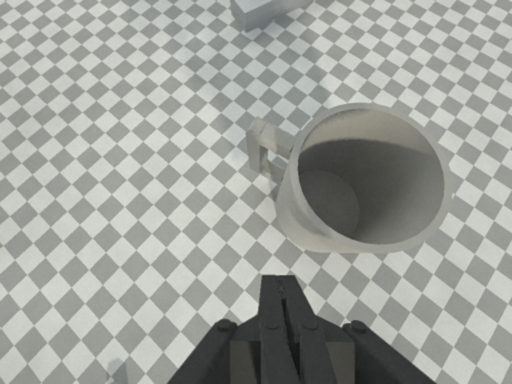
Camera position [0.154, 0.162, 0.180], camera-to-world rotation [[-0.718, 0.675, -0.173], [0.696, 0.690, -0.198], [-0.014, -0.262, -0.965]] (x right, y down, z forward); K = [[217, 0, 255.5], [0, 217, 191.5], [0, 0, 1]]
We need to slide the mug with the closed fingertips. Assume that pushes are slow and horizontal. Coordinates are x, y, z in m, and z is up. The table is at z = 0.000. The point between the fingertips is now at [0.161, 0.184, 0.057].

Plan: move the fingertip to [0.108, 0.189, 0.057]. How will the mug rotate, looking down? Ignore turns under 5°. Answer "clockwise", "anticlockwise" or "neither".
anticlockwise
